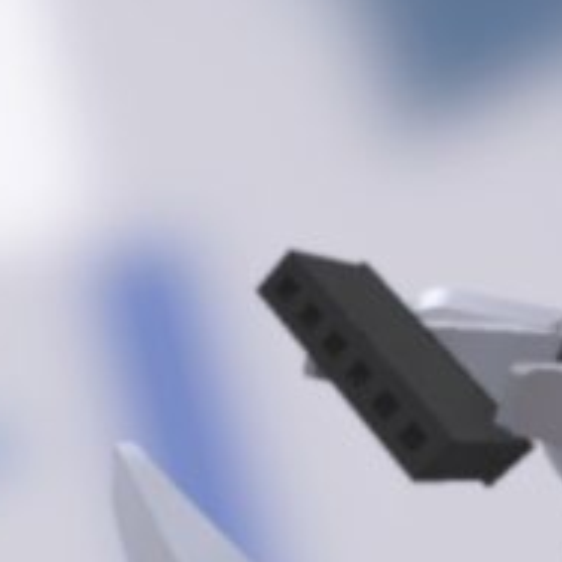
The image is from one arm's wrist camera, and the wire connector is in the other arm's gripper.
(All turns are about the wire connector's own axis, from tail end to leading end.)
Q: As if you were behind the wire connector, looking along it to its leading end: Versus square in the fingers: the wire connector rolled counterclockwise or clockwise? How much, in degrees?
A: Counterclockwise, 32 degrees
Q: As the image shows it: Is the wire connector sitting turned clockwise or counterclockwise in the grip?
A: Clockwise
